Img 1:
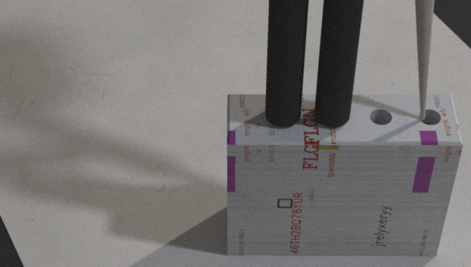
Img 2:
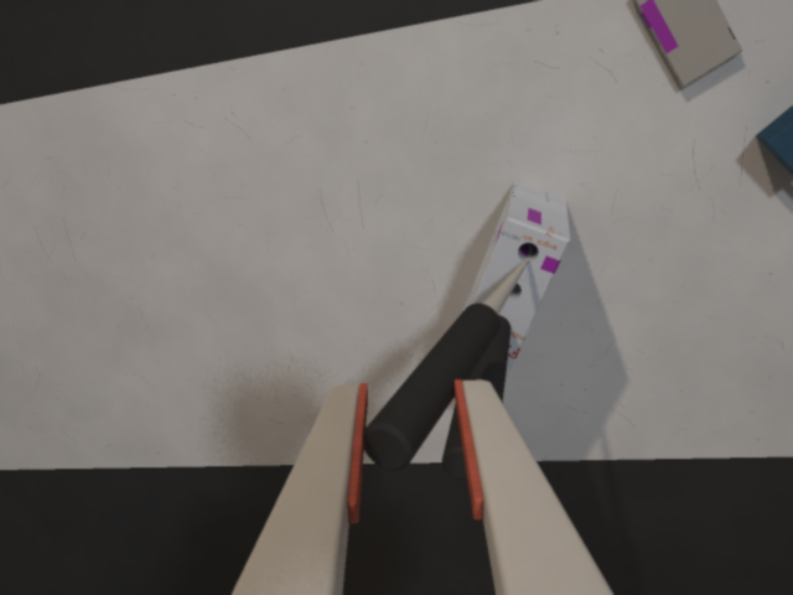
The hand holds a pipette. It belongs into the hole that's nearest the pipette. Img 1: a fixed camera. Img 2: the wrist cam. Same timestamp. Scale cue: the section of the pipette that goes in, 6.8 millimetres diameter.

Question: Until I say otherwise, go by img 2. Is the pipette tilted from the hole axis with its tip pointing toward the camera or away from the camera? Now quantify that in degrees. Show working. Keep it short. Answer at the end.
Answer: Tip at [527, 259]
50 mm back along its center line: [485, 315]
If it were straight, that would be at [523, 315]
The difference has a component of 4.6 px away from the camera
At about 3.14 px/mm, that's 4.6 / 3.14 = 1.5 mm
Its back end leans asin(1.5 / 50) = 2° that way, so its tip points toward the camera
Final answer: toward, 2°
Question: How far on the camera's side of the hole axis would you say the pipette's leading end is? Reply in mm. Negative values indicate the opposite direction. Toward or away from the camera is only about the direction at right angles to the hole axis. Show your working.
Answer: Img 2: tip at [527, 259], hole at [528, 252]
Img 1: tip at [422, 118], hole at [429, 117]
Let g be the gap along the axis, d the offset away from img 2's camera, and s the offset to the right in img 2
s ≈ 0.0 mm
In img 2 it looks 2.6 mm out along the axis: 0.31 g + 0.95 d = 2.6
In img 1 it looks -0.8 mm out along the axis: 0.72 g - 0.38 d - 0.58 s = -0.8
Solving: g = 0.3 mm, d = 2.6 mm
Final answer: -2.6
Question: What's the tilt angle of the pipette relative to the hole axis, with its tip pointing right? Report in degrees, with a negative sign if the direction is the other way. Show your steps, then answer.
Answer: Tip at [527, 259]
50 mm back along its center line: [485, 315]
If it were straight, that would be at [523, 315]
The difference has a component of 37.7 px left
At about 3.47 px/mm, that's 37.7 / 3.47 = 10.9 mm
Its back end leans asin(10.9 / 50) = 13° that way, so its tip points right
Final answer: 13
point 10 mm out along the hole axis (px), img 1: [434, 95]
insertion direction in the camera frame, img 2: [0.21, -0.38, 0.90]
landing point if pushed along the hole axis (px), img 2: [527, 259]
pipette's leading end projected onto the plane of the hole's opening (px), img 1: [422, 118]
